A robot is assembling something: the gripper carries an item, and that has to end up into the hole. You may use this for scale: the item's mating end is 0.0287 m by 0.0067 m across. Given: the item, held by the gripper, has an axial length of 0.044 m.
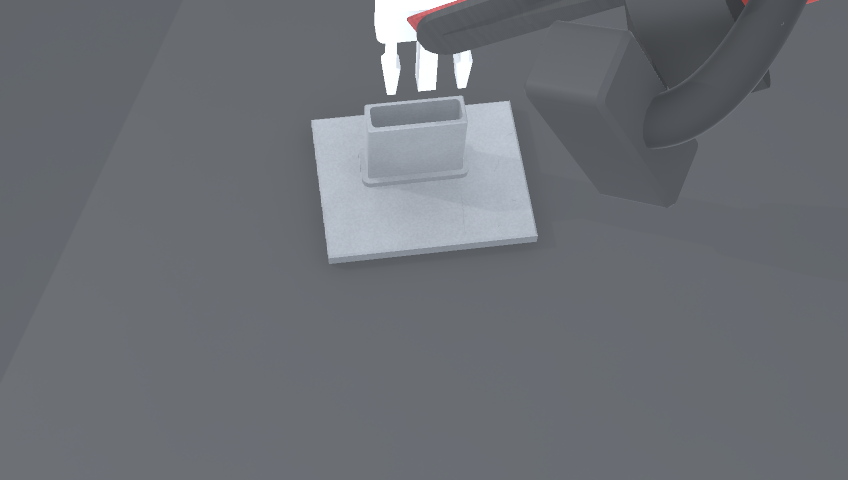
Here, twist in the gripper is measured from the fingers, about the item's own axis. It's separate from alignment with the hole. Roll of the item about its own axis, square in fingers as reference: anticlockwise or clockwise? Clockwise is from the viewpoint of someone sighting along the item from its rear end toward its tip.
anticlockwise

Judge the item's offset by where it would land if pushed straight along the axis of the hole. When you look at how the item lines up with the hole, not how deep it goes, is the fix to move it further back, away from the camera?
No

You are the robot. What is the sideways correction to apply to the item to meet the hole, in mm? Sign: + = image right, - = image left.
-2.4 mm

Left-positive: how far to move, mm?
2.4 mm
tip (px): (425, 83)
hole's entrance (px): (416, 113)
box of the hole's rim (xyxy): [369, 98, 463, 128]
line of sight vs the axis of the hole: 34°
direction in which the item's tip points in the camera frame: [-0.03, 0.51, 0.86]
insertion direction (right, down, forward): [-0.04, 0.49, 0.87]
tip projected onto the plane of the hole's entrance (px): (424, 102)
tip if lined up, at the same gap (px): (417, 93)
